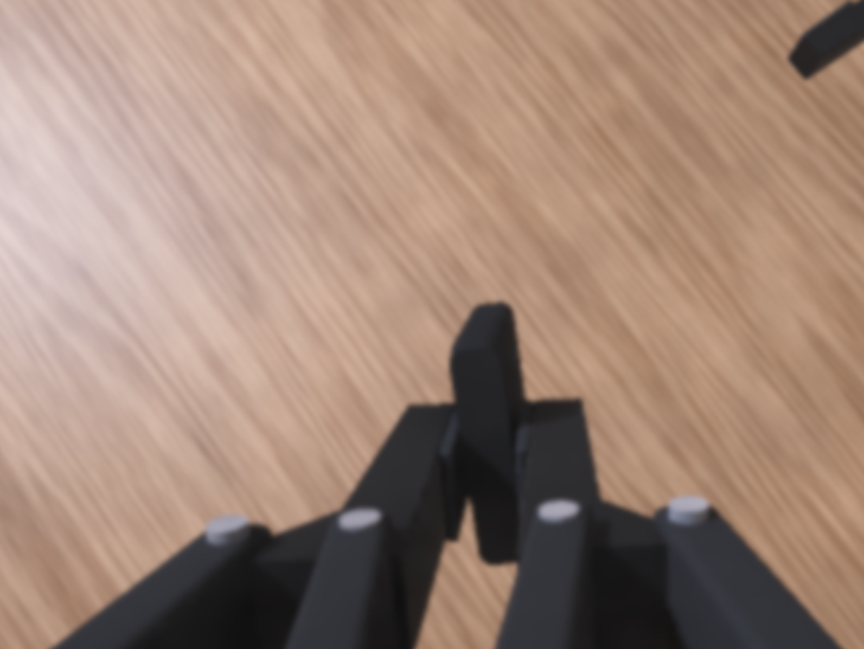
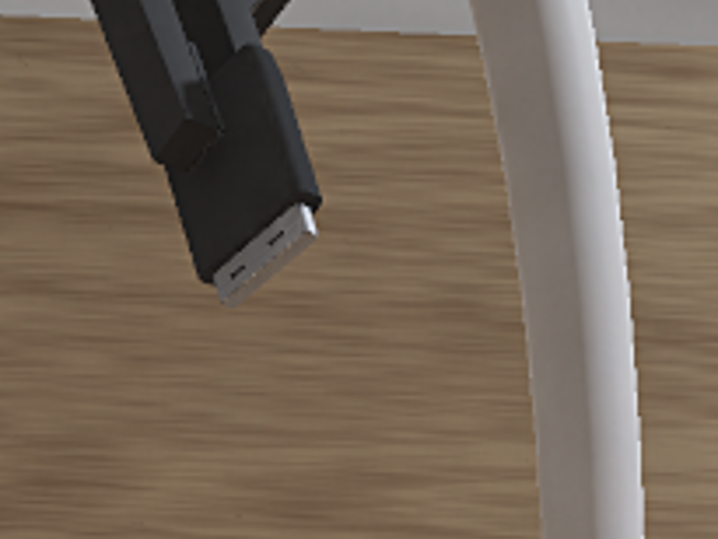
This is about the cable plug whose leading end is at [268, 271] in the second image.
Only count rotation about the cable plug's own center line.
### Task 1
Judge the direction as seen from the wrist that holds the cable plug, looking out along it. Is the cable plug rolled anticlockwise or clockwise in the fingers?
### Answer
Anticlockwise
